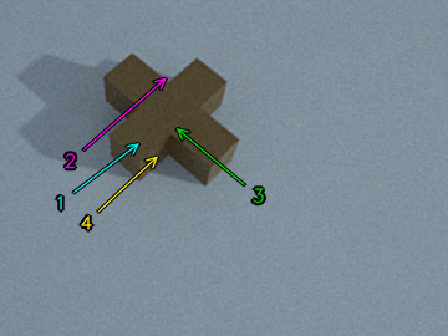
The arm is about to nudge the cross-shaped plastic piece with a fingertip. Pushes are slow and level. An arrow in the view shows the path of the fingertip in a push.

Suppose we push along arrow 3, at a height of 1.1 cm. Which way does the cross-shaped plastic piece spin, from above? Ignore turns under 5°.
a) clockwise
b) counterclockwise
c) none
c

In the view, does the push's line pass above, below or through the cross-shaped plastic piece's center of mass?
Through it

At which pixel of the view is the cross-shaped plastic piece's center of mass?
(168, 118)

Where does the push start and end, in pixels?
From (244, 184) to (177, 129)
